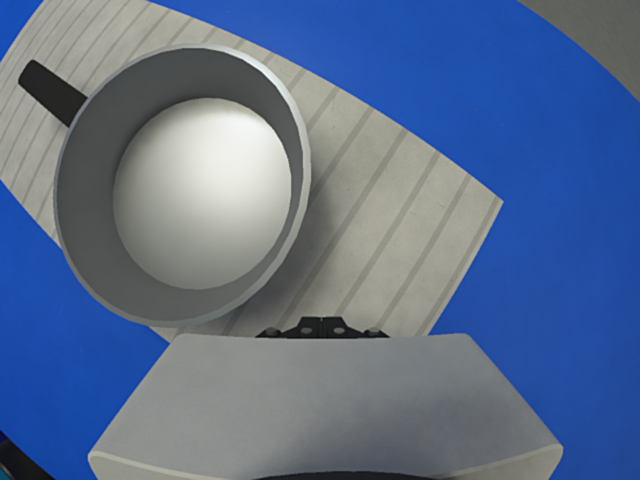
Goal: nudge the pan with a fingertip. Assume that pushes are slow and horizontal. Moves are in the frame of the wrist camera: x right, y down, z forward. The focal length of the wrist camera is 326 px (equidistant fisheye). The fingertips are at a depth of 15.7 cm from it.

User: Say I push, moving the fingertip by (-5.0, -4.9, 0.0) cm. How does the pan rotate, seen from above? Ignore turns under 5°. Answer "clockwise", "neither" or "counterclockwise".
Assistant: neither

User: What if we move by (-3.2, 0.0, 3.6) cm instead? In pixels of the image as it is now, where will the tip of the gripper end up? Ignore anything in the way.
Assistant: (269, 319)

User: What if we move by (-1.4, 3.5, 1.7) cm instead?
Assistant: (296, 385)
